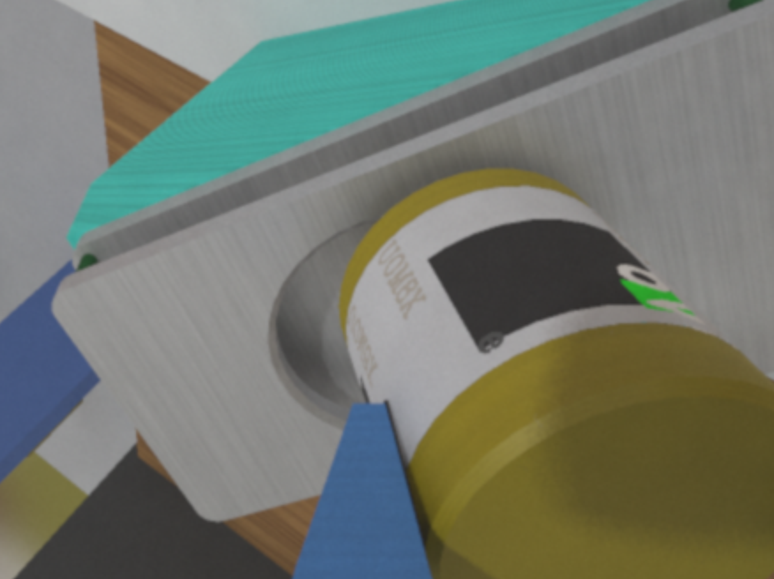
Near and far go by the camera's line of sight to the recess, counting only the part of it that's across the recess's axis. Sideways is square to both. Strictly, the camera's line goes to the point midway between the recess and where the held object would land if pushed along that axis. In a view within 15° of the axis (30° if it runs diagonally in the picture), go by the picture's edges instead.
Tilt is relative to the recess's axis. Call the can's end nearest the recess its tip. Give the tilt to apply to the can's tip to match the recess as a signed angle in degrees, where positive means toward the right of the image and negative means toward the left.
+8°

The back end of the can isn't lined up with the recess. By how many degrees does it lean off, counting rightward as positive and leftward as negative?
+8°

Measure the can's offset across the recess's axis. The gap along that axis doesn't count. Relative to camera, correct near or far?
Far

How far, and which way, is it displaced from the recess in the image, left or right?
16.8 mm right

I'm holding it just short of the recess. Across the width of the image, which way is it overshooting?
To the right.

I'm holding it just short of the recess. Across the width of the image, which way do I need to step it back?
To the left.
